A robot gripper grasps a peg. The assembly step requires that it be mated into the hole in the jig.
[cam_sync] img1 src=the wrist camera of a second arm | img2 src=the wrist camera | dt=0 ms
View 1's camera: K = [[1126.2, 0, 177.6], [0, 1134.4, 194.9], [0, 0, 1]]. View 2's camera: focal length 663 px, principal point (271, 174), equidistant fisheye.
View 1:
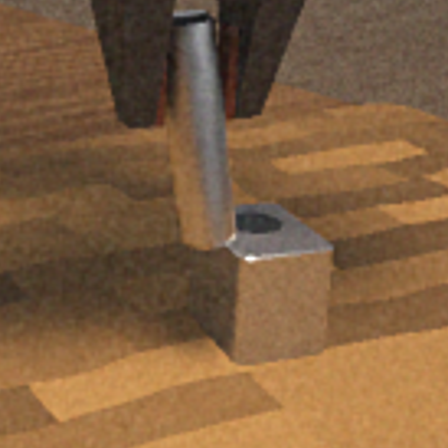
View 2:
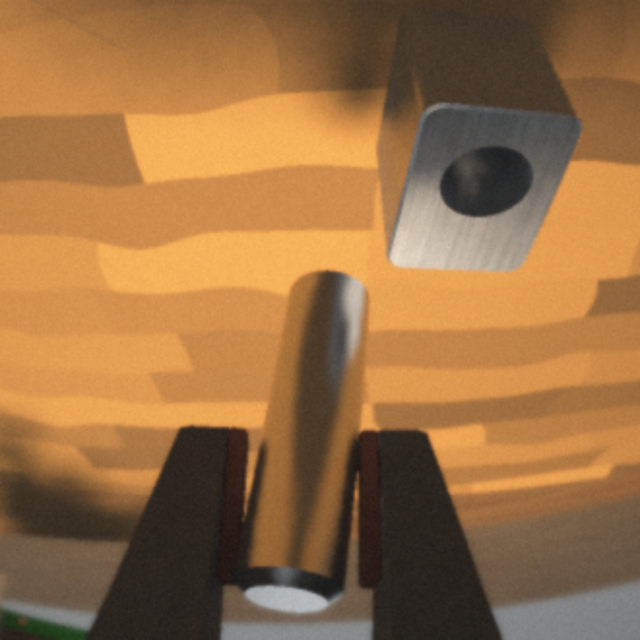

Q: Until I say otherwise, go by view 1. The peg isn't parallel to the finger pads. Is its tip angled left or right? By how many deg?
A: right, 5.8 degrees

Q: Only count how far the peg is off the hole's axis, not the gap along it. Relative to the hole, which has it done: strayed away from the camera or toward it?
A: toward

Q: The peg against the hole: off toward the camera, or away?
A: toward the camera

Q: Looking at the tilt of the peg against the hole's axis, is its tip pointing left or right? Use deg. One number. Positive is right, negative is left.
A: 8.4

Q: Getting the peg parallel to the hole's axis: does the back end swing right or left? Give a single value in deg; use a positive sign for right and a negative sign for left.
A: 8.4

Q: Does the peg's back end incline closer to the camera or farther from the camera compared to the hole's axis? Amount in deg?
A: farther, 3.3 degrees

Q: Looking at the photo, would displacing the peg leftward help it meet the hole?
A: No

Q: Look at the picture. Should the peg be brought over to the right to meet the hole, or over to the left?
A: right
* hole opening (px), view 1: (254, 222)
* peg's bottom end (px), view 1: (208, 242)
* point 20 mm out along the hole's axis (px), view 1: (259, 145)
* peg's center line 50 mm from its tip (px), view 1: (184, 18)
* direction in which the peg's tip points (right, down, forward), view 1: [0.11, 0.96, 0.27]
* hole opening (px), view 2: (486, 183)
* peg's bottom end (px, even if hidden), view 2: (330, 291)
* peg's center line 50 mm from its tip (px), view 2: (287, 591)
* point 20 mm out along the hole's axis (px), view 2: (513, 289)
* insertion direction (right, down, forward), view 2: [0.05, -0.67, 0.74]
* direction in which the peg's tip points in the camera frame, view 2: [0.15, -0.57, 0.81]
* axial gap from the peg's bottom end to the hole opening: 5 mm
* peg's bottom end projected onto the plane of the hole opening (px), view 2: (329, 267)
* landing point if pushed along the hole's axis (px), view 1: (207, 264)
